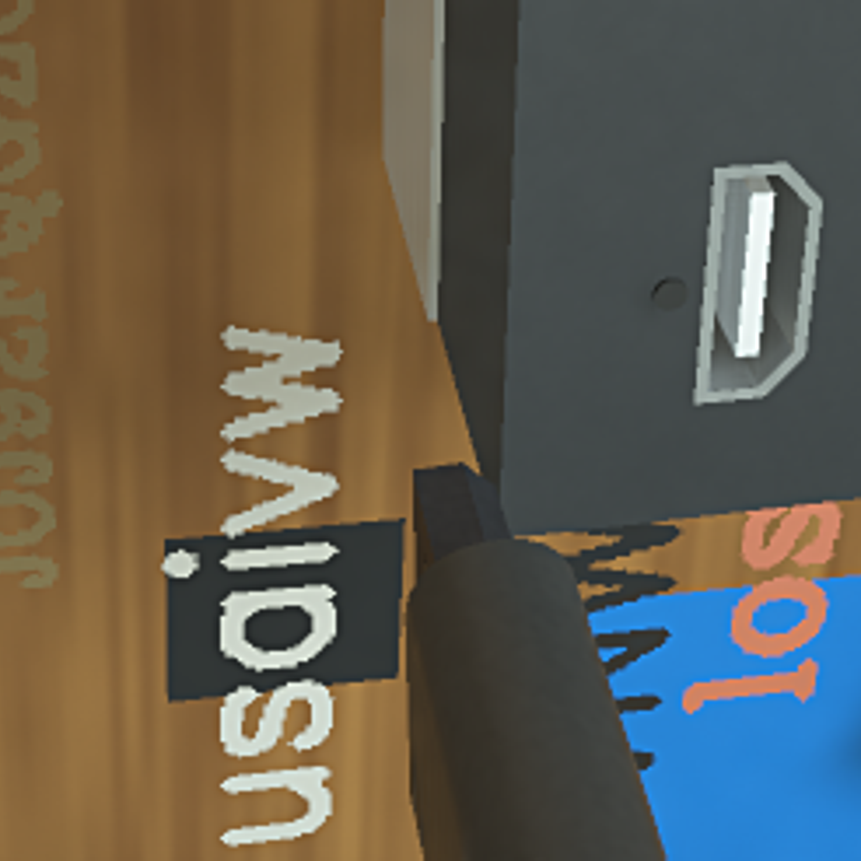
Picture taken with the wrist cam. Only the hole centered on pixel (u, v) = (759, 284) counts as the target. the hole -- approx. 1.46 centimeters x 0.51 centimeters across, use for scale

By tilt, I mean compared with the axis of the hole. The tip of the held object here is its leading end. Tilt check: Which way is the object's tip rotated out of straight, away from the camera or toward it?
The tip is rotated 4° toward the camera.

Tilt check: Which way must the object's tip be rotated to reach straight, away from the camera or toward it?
The tip must be rotated 4° away from the camera.

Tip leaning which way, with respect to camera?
Toward the camera.

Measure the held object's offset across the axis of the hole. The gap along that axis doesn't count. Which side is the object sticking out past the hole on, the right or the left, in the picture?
left

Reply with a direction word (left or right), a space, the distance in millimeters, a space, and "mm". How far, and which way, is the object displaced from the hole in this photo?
left 21.4 mm

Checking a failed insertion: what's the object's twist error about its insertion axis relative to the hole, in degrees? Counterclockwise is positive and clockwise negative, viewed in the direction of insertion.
3°

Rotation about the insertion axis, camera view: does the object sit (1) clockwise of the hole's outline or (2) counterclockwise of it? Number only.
2

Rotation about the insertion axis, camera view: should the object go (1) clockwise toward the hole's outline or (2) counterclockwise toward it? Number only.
1

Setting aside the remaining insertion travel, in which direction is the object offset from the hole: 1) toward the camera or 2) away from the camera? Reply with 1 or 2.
2
